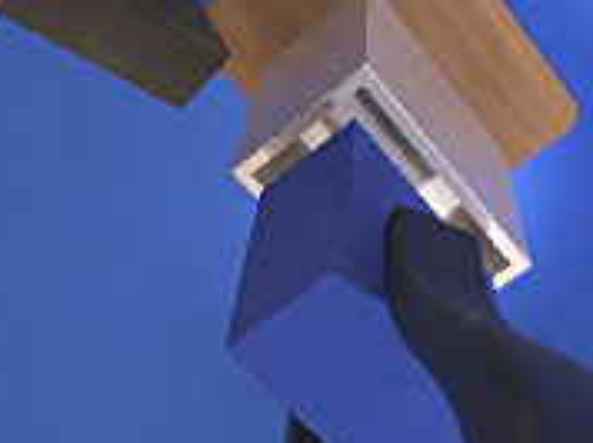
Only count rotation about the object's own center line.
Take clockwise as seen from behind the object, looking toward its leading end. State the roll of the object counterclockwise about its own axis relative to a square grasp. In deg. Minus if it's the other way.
-26

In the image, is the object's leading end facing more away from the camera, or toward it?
Away
